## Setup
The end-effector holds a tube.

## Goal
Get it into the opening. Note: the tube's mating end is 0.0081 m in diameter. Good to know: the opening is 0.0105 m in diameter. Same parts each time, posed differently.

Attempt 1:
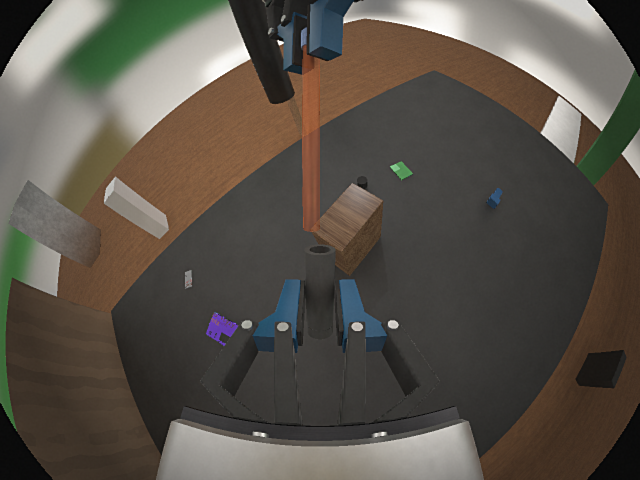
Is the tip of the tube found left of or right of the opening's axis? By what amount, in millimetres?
left, 4.0 mm

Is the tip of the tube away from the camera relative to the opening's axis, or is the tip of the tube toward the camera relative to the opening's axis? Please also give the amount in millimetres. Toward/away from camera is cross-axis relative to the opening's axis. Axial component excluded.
toward, 2.7 mm

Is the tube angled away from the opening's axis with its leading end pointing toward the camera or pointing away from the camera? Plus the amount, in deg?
0 degrees
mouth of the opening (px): (320, 249)
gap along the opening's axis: 11.0 mm

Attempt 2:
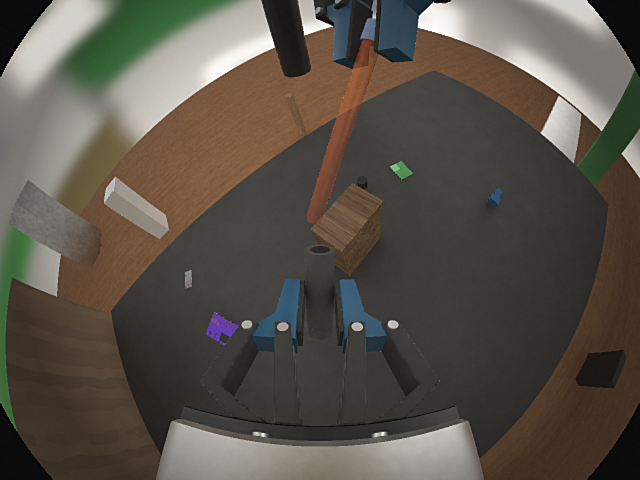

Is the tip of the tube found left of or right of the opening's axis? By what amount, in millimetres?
left, 3.3 mm

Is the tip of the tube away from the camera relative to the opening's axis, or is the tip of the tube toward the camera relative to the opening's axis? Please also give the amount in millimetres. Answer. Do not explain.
away, 9.2 mm

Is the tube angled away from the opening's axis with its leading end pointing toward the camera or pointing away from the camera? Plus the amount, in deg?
away, 20 degrees
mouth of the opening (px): (320, 249)
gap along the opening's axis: 12.9 mm

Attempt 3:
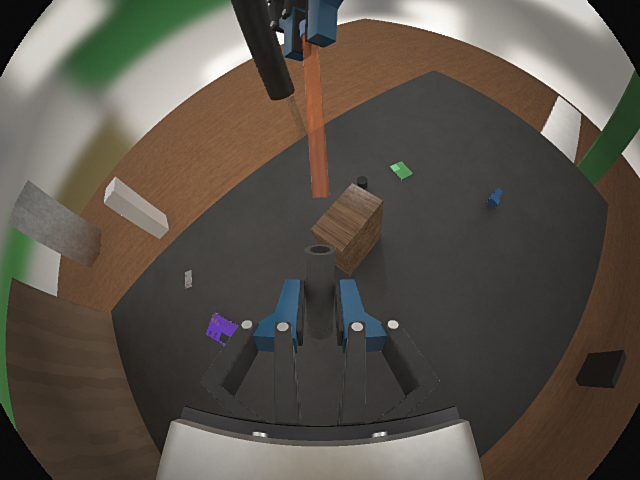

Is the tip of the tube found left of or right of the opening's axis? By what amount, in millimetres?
right, 0.4 mm

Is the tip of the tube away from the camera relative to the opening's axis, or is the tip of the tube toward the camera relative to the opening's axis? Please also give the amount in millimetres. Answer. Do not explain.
toward, 0.5 mm

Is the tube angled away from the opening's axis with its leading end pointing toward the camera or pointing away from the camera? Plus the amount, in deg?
toward, 5 degrees
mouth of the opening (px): (320, 249)
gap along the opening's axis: 26.1 mm

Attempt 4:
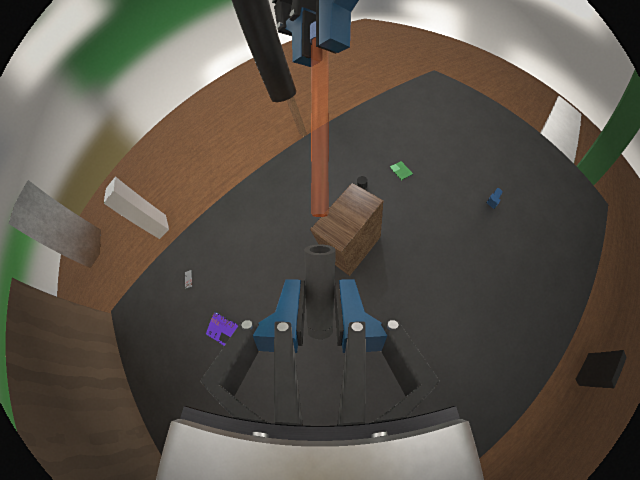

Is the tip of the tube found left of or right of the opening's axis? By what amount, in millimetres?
0.0 mm

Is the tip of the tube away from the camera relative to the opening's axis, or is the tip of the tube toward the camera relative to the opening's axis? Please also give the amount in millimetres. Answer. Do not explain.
0.0 mm

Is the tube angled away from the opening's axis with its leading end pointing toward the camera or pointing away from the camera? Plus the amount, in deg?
0 degrees
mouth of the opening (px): (320, 249)
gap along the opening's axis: 17.3 mm

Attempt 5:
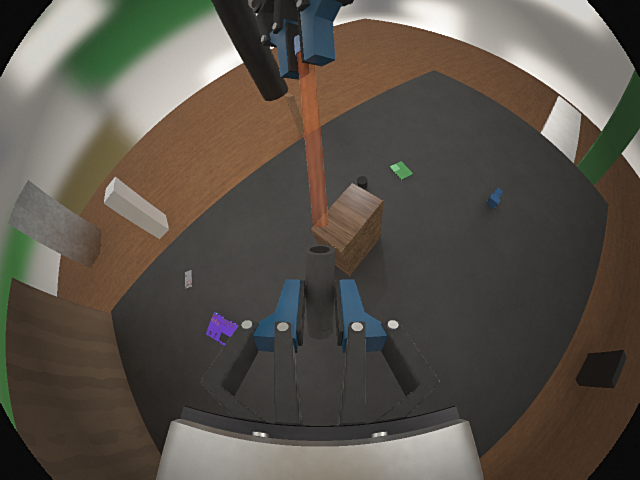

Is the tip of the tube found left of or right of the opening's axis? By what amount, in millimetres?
right, 0.4 mm

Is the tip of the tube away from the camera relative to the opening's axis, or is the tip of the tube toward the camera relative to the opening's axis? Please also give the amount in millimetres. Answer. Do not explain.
away, 6.7 mm

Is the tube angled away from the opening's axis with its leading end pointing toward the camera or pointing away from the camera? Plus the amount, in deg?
away, 3 degrees
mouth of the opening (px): (320, 249)
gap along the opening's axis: 10.9 mm
